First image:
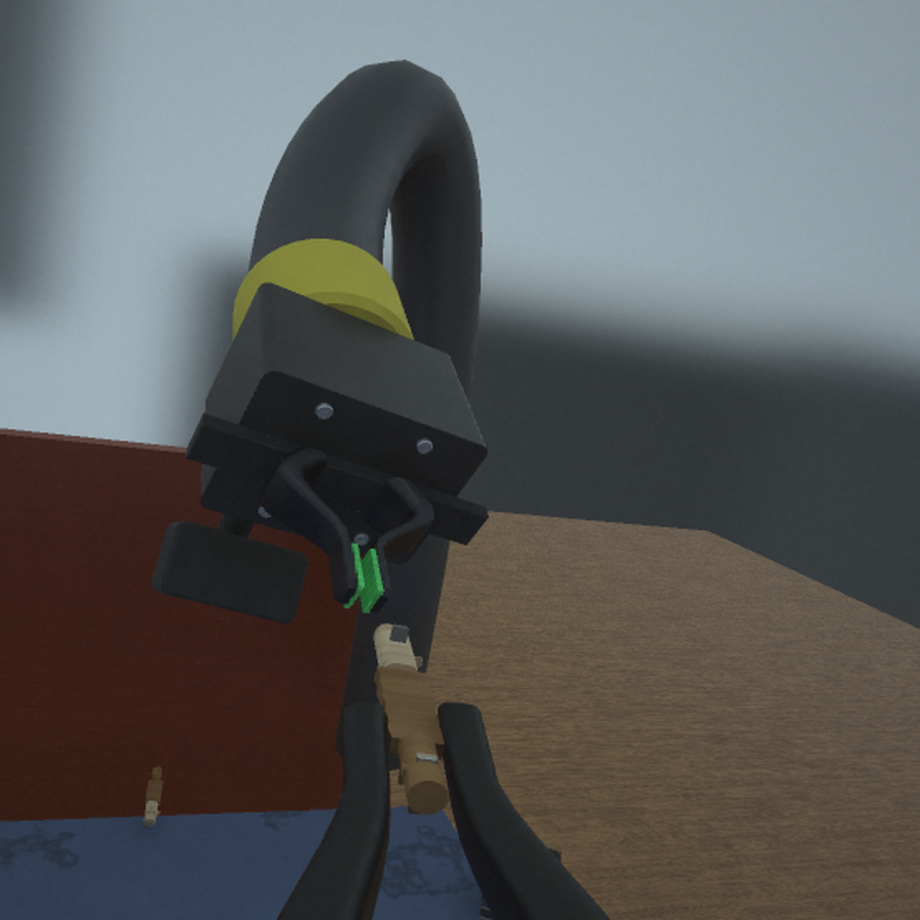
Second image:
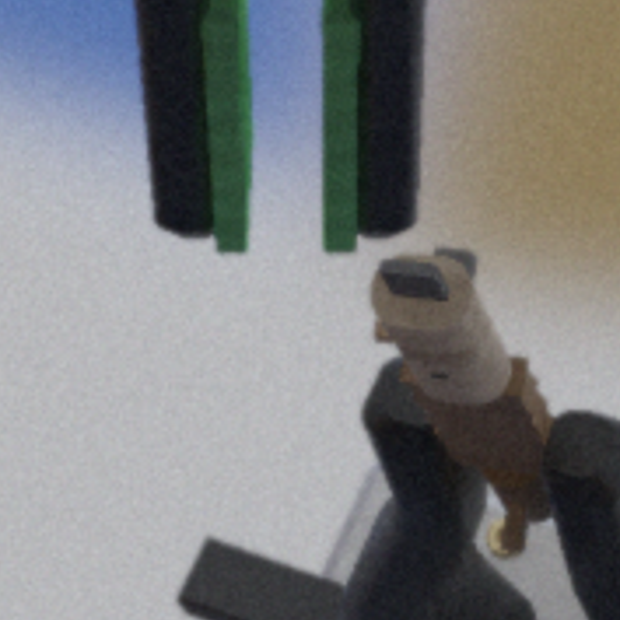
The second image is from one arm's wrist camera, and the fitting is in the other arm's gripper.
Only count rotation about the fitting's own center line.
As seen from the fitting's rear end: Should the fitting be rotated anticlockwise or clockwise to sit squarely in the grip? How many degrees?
anticlockwise, 10 degrees
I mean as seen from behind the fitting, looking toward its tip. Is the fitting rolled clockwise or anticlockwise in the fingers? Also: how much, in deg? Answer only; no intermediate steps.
clockwise, 10 degrees
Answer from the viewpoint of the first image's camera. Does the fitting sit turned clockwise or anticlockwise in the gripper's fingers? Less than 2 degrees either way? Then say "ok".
clockwise
